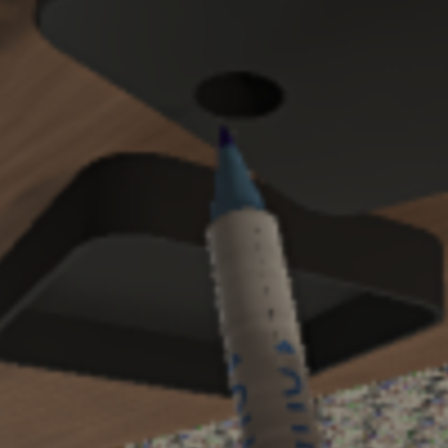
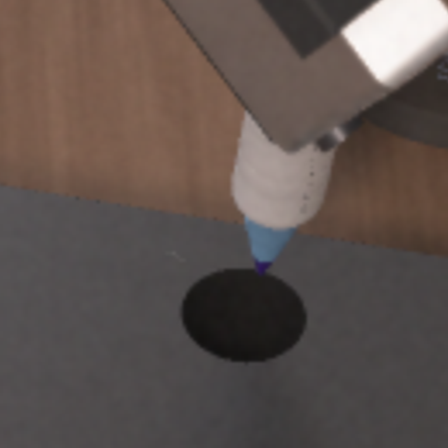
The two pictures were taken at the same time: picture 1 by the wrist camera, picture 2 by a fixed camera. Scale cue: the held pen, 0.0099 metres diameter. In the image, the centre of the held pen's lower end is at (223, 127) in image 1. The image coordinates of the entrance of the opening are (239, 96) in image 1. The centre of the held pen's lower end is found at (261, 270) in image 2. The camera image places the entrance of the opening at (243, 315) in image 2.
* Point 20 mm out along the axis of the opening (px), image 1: (235, 214)
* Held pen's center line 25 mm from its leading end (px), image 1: (248, 267)
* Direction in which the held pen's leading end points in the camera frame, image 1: [-0.18, -0.92, 0.35]
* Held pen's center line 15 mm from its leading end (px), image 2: (275, 204)
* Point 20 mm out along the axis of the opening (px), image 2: (262, 191)
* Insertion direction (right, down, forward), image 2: [0.02, 0.57, 0.82]
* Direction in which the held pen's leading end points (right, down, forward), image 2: [0.04, 0.35, 0.93]
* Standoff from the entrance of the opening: 5.4 mm
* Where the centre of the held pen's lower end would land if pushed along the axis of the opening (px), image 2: (256, 303)
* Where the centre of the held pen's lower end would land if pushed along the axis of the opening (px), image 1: (224, 97)
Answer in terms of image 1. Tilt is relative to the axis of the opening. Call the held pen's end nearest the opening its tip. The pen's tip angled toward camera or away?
away
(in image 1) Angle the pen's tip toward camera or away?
toward
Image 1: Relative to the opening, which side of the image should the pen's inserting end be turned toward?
Right
